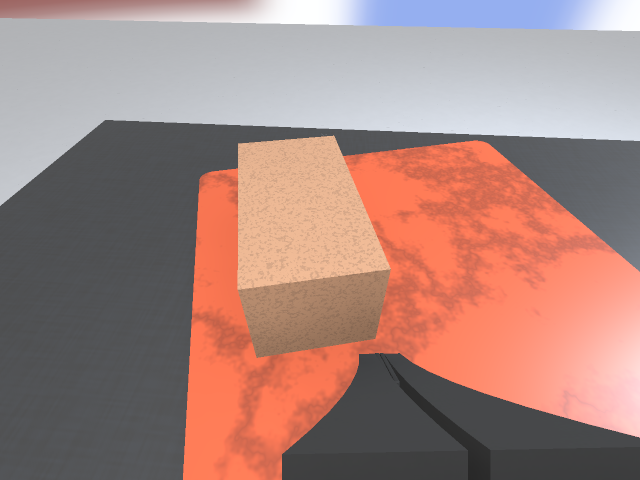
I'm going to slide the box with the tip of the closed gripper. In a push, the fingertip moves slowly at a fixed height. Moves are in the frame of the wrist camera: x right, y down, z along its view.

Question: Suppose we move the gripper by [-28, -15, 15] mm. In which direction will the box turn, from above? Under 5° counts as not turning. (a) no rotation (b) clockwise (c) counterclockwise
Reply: b

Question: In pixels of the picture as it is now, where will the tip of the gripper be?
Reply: [312, 318]

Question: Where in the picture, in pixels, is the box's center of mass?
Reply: [300, 232]

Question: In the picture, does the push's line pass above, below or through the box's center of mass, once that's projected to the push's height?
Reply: Below it
